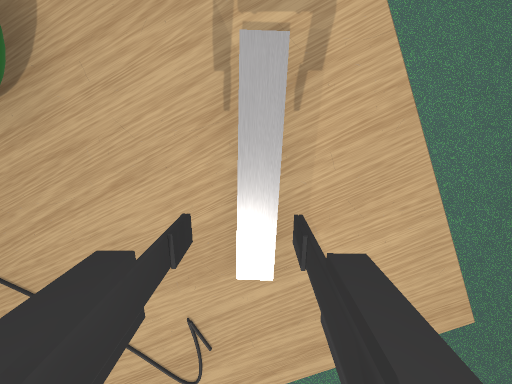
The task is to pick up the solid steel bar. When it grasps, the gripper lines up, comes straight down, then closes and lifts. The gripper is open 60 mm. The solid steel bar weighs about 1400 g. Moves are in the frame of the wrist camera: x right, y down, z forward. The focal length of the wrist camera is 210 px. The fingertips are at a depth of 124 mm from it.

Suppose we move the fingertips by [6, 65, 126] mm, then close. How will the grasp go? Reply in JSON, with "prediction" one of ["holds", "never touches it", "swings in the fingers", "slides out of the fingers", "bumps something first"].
{"prediction": "swings in the fingers"}

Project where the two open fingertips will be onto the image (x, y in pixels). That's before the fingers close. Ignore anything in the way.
[228, 264] and [279, 265]

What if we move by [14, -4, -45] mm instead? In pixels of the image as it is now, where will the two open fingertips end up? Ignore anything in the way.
[193, 237] and [352, 239]

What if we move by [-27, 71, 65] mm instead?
[183, 294] and [250, 295]

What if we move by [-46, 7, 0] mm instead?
[114, 238] and [215, 239]

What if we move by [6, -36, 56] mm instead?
[218, 175] and [288, 175]
